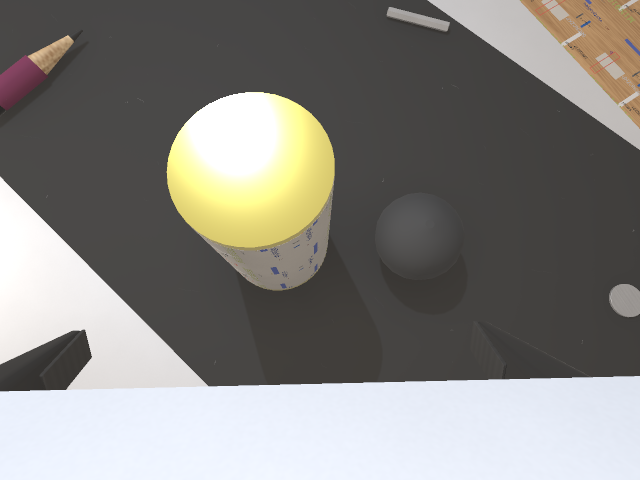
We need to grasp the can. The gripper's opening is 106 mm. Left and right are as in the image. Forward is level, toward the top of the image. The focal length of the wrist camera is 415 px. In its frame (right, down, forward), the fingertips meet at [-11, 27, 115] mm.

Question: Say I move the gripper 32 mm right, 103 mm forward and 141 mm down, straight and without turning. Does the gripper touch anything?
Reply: Yes.

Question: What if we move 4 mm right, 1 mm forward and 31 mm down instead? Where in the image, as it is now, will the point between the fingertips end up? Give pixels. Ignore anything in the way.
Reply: [301, 338]

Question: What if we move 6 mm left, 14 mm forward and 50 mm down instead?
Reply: [276, 304]
